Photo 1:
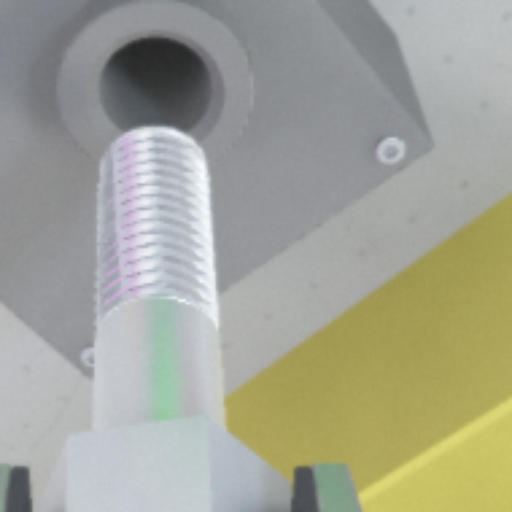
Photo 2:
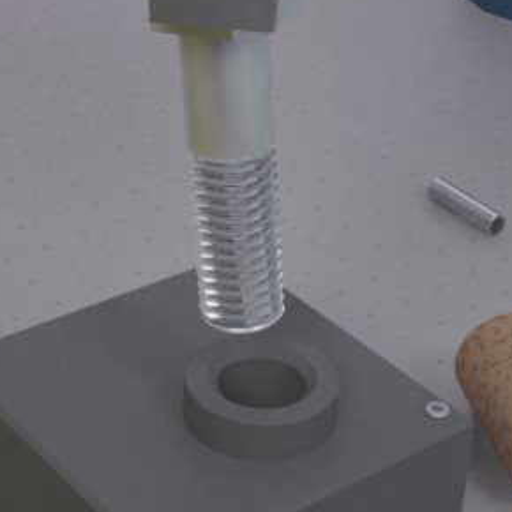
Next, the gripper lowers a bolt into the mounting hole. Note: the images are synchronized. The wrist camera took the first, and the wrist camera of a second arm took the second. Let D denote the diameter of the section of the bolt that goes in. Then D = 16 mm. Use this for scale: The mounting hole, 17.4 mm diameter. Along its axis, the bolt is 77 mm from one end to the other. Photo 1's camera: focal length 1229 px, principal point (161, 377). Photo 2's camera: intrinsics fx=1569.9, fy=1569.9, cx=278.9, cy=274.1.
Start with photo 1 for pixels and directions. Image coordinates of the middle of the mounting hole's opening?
(155, 95)
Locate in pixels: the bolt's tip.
(153, 169)
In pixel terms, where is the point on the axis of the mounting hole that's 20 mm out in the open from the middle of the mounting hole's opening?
(154, 162)
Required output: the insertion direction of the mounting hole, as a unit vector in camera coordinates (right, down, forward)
[0.00, -0.64, 0.77]
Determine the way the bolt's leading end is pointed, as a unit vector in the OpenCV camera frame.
[-0.02, -0.71, 0.70]
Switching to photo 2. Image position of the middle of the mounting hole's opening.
(262, 375)
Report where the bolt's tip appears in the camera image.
(242, 312)
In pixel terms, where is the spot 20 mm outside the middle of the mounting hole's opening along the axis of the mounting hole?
(267, 287)
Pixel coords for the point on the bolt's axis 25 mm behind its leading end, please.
(234, 196)
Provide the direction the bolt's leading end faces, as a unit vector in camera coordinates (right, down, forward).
[0.04, 0.84, 0.54]
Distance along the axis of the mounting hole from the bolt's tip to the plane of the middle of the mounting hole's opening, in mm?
14.1 mm
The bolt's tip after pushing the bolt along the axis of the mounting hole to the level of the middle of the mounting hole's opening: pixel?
(238, 373)
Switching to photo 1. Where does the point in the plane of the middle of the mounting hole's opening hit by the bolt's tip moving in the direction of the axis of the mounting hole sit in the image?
(154, 122)
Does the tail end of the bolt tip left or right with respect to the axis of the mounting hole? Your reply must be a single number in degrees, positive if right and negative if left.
+1
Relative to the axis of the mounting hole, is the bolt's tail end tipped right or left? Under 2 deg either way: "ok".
ok
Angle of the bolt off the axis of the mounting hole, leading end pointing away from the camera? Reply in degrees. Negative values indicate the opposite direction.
-6
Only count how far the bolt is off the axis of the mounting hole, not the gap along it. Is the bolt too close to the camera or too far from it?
Too far
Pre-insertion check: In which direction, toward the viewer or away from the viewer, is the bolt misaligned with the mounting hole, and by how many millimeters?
Away from the viewer, 4.5 mm
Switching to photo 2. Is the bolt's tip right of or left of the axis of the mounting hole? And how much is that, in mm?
4.5 mm left
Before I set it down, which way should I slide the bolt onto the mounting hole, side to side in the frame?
Right
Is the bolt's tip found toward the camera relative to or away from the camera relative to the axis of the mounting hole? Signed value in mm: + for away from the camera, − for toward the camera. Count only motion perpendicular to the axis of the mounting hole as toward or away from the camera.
+0.2
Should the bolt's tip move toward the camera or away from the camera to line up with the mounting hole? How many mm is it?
0.2 mm toward
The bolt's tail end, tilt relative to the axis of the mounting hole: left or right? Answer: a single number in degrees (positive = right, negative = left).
-6
